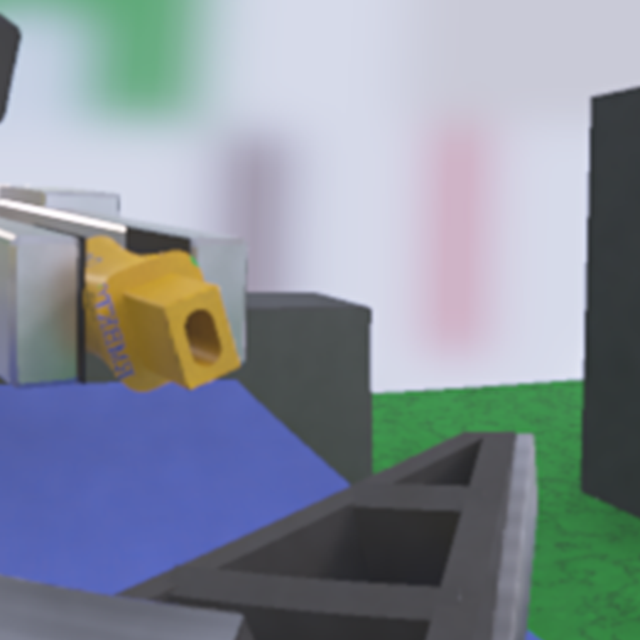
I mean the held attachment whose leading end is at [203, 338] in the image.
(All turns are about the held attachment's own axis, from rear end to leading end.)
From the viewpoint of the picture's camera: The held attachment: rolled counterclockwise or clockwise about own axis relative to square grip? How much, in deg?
Counterclockwise, 19 degrees
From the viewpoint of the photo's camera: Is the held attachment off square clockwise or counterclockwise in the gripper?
Counterclockwise
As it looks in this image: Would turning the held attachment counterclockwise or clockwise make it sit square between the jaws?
Clockwise
